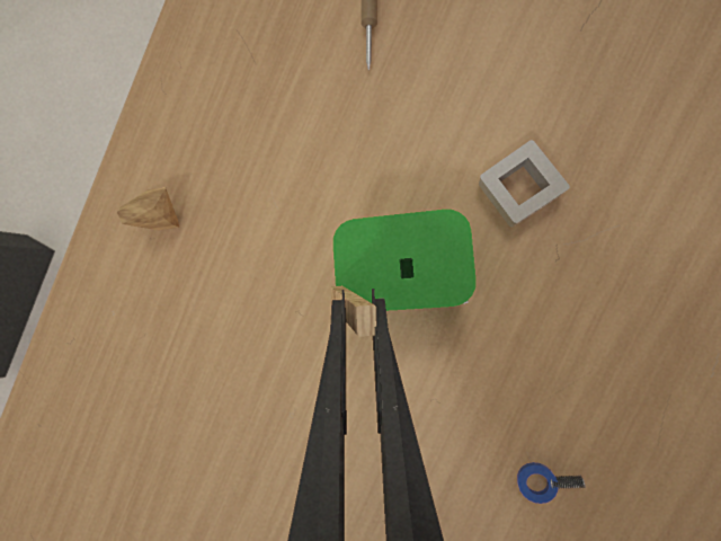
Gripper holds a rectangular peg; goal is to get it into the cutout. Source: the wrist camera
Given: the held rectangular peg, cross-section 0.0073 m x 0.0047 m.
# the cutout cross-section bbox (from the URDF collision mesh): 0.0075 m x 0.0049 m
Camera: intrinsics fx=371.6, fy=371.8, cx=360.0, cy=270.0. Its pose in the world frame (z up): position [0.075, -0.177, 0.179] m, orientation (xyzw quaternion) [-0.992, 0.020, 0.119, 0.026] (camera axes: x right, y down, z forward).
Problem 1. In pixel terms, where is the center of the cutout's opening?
[406, 268]
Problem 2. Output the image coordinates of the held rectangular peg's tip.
[337, 295]
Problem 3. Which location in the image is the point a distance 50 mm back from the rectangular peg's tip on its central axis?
[364, 319]
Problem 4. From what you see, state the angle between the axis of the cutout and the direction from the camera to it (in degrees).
4°
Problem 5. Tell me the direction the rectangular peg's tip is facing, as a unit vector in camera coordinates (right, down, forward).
[-0.20, -0.05, 0.98]
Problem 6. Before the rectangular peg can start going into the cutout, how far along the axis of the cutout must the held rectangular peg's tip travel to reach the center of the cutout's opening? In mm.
Hard to tell when looking along the axis: probably 0 to 6 mm. A look from the side would help.
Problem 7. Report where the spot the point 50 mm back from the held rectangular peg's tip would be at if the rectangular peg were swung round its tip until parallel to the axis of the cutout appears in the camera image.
[291, 298]
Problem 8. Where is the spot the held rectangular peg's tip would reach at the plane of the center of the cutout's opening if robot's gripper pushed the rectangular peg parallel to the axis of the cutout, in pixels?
[338, 295]
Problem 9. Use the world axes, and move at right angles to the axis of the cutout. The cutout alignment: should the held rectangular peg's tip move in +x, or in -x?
+x
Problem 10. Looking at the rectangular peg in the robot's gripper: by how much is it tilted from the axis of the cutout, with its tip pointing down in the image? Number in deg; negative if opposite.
-6
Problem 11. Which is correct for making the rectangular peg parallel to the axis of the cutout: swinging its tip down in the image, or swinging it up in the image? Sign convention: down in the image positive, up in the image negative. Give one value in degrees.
6
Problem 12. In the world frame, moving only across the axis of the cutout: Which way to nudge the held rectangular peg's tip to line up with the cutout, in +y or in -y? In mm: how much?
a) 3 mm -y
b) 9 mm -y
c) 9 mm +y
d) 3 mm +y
c
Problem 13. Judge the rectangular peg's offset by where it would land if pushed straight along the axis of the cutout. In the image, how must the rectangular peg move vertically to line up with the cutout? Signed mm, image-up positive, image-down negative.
+10 mm
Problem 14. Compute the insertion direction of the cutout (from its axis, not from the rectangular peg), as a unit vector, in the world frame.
[-0.07, 0.00, -1.00]
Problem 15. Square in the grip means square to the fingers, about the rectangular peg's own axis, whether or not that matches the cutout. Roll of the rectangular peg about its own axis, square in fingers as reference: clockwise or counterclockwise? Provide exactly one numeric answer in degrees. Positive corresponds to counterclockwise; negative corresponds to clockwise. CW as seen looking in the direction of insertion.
1
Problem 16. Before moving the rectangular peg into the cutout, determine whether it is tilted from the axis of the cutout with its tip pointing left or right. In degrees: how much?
left, 21°
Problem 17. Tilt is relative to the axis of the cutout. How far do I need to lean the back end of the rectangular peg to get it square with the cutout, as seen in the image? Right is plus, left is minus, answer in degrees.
-21°
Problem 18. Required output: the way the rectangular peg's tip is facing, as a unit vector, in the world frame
[-0.42, 0.11, -0.90]
